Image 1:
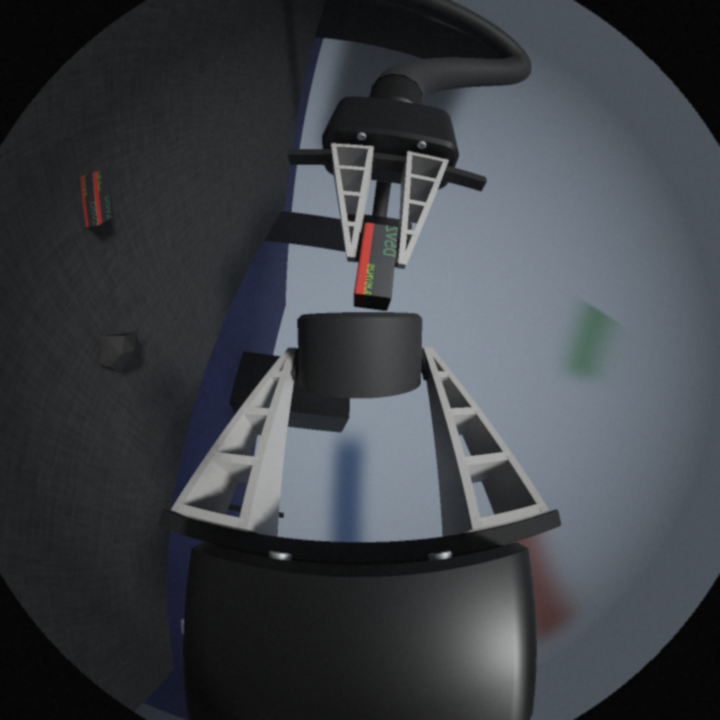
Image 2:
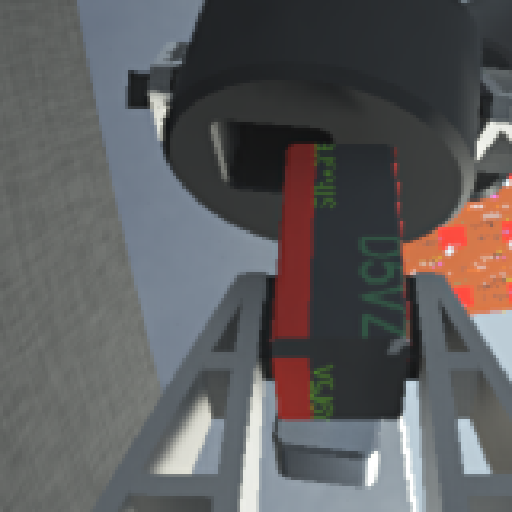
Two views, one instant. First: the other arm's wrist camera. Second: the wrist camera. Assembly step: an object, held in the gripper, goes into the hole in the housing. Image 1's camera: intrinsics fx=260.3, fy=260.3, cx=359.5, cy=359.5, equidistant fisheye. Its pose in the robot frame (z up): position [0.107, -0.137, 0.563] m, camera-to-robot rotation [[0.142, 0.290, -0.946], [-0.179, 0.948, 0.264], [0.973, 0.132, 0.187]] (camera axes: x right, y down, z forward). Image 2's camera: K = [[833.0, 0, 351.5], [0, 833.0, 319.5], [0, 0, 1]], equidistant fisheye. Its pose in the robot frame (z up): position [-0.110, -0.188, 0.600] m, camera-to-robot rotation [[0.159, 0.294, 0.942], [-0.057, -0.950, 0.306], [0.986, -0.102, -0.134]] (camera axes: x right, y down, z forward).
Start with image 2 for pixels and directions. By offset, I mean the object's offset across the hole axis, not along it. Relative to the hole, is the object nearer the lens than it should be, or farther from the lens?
Nearer

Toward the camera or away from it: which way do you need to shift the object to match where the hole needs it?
Away

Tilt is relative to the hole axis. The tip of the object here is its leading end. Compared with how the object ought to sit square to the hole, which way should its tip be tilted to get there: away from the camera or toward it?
Toward it

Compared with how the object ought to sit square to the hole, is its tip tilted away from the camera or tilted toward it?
Away from the camera

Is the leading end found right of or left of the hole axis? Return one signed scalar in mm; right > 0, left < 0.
10.3

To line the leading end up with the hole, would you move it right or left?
left

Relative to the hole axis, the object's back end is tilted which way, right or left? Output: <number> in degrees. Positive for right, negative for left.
4.8
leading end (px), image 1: [371, 302]
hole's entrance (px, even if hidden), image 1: [345, 314]
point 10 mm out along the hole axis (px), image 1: [345, 290]
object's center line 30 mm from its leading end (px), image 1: [378, 245]
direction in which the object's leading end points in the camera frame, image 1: [-0.13, 0.98, -0.18]
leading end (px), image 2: [340, 187]
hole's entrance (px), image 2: [275, 160]
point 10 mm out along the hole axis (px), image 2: [263, 215]
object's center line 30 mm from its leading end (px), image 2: [340, 339]
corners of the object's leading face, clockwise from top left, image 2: [286, 144], [395, 144], [390, 227], [290, 227]
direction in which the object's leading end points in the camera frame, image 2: [-0.01, -0.73, 0.69]
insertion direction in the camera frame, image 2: [0.13, -0.90, 0.41]
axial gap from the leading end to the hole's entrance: 4.8 mm
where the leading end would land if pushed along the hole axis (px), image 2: [345, 161]
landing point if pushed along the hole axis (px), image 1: [371, 314]

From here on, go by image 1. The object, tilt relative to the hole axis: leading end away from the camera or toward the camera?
toward

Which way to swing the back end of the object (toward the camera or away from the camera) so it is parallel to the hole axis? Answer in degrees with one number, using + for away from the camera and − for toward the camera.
-18.9

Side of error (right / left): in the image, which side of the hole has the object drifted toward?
Right

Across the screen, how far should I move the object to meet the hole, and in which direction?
10.8 mm to the left
